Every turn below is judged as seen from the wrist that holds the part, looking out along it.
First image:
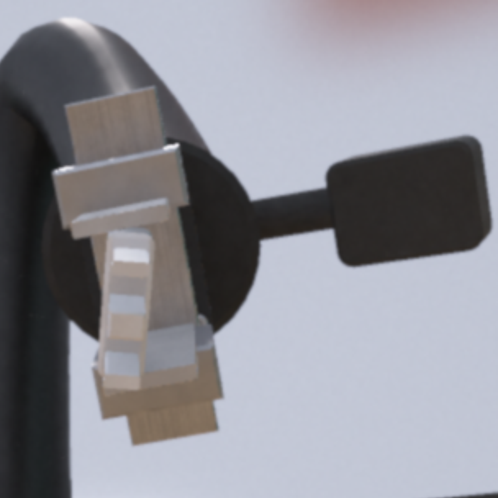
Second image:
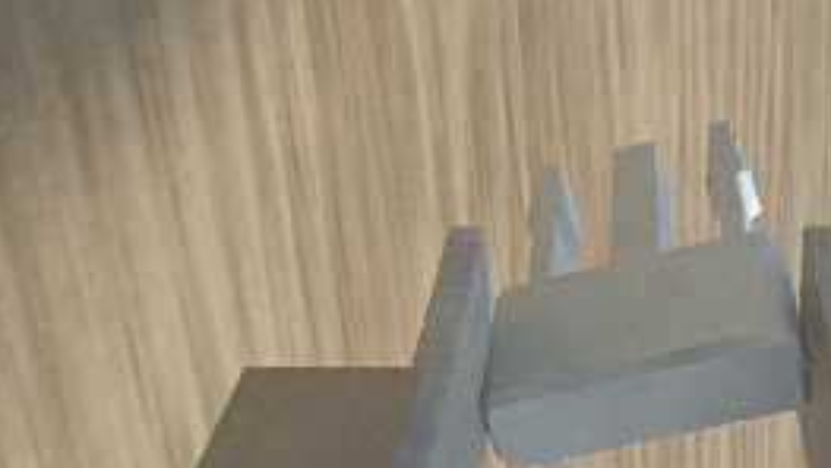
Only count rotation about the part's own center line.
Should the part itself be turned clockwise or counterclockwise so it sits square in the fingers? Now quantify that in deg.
15° clockwise
